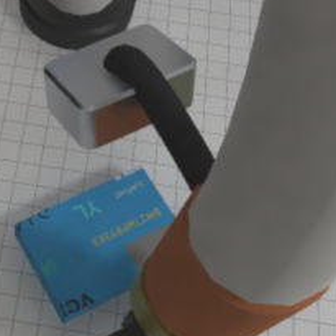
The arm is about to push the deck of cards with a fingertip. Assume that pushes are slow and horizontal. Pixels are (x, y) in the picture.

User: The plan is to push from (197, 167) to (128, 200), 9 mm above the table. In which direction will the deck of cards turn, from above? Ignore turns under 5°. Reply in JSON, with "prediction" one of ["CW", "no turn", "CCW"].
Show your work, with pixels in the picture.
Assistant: In the picture, it goes mostly left.
The center of mass is at (103, 242).
The push's line passes above the center of mass.
Pushing left, above the center of mass, turns it counterclockwise.
Answer: {"prediction": "CCW"}
